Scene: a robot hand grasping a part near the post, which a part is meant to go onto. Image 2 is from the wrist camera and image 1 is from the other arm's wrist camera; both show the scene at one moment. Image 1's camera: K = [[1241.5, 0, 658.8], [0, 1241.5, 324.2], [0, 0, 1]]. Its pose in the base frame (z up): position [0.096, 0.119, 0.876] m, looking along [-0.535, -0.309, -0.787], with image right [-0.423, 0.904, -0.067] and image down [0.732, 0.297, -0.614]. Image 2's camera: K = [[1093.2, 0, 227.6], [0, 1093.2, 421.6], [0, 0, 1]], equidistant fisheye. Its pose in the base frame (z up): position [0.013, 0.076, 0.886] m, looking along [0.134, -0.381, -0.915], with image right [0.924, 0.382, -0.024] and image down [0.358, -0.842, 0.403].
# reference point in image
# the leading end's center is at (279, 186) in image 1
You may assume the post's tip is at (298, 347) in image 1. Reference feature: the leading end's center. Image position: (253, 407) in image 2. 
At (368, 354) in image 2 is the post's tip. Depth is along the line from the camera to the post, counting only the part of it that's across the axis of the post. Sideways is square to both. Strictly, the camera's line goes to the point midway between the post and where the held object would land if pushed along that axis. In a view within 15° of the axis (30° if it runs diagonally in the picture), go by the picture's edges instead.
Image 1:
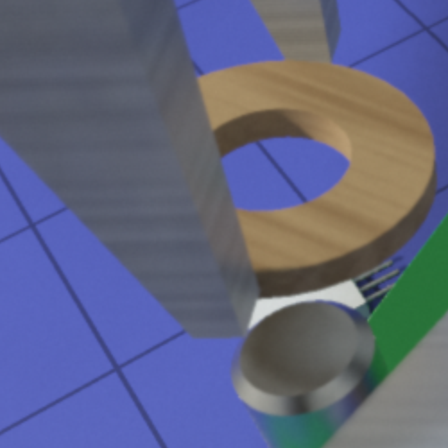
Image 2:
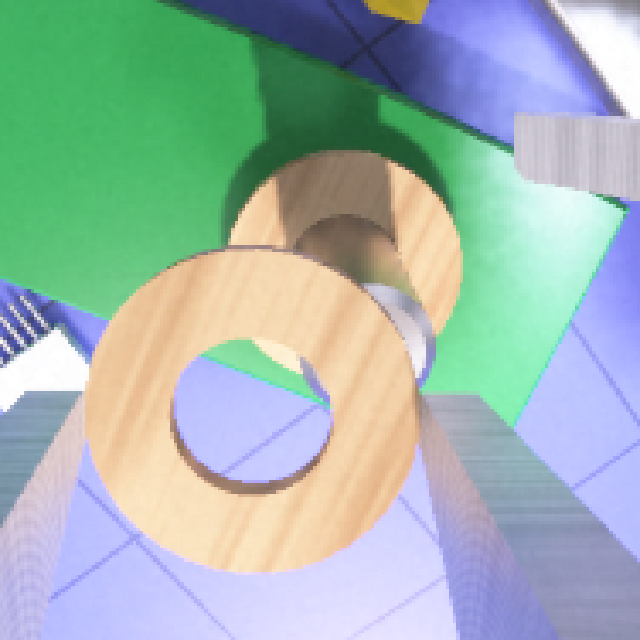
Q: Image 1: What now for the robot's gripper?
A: Tilt the part's tail end 8° to the left, pivoting on its leading end. Move the part 5 mm to the left and 12 mm nearer to the camera. Then guide it straight on.
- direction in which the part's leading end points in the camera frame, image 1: [-0.06, 0.66, 0.75]
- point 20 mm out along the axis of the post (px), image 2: (387, 426)
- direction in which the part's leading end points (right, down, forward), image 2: [0.09, -0.29, 0.95]
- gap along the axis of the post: 12 mm
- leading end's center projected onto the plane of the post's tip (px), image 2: (253, 366)
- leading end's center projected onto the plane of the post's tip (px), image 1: (310, 258)
